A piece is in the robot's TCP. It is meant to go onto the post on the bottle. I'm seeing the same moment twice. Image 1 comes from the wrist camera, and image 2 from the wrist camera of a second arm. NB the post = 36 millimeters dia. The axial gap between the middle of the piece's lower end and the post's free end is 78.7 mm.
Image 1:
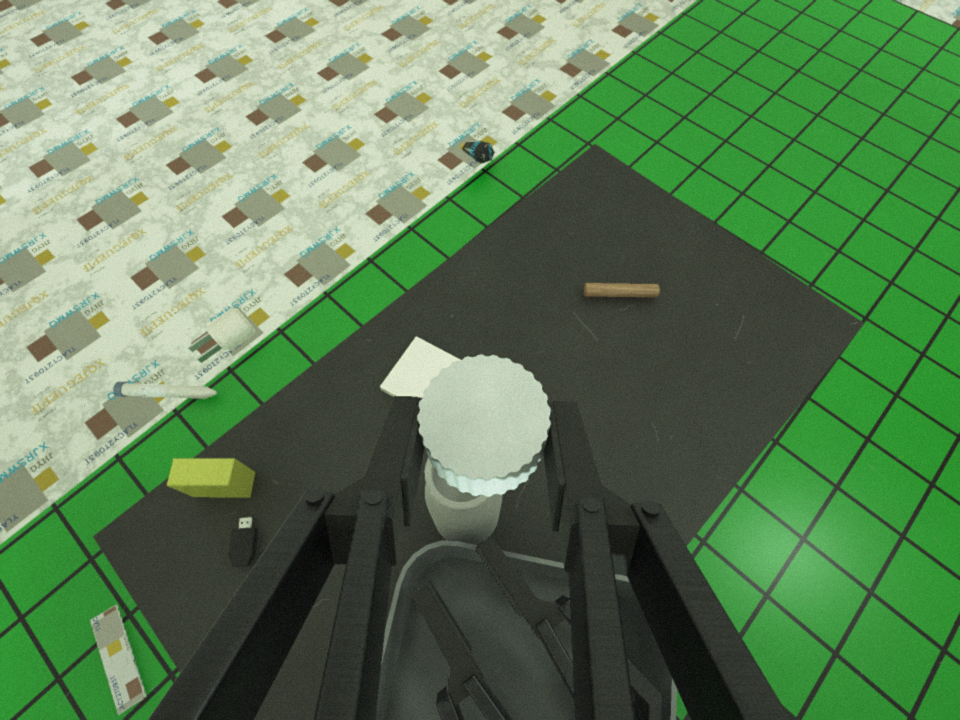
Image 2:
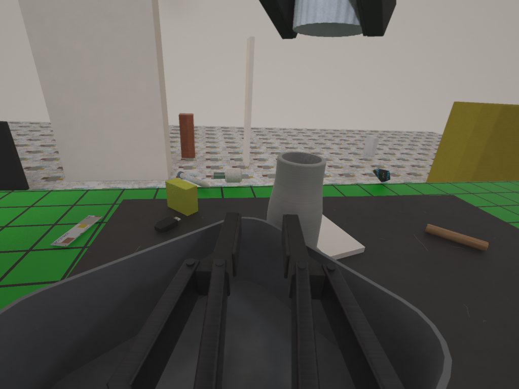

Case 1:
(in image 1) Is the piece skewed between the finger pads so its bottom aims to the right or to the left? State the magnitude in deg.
right, 1.6 degrees
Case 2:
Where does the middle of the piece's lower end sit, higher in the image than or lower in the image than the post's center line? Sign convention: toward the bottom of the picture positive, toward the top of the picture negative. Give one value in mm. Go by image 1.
8
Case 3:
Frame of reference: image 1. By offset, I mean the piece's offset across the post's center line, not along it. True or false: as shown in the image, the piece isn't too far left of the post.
True
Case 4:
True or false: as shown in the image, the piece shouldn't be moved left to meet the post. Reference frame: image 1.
False
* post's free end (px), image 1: (461, 471)
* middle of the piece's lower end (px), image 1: (485, 436)
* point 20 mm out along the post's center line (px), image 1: (460, 460)
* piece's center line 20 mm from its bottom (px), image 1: (484, 415)
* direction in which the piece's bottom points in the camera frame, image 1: [0.03, 0.45, 0.89]
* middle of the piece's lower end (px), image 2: (329, 30)
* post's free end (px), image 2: (301, 157)
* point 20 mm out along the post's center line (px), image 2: (305, 130)
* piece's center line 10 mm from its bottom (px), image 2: (332, 9)
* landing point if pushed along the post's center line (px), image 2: (310, 163)
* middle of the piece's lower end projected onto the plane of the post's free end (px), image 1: (483, 487)
